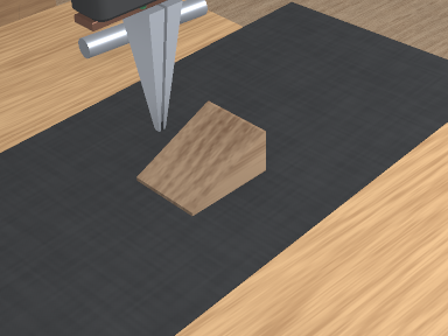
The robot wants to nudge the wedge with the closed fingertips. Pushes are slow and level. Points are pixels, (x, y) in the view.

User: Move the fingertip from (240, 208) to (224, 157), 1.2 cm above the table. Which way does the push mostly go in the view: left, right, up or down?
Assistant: up

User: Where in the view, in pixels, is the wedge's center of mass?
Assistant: (211, 156)

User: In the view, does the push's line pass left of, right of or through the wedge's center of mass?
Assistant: Right of it

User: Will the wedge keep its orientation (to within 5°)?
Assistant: No.
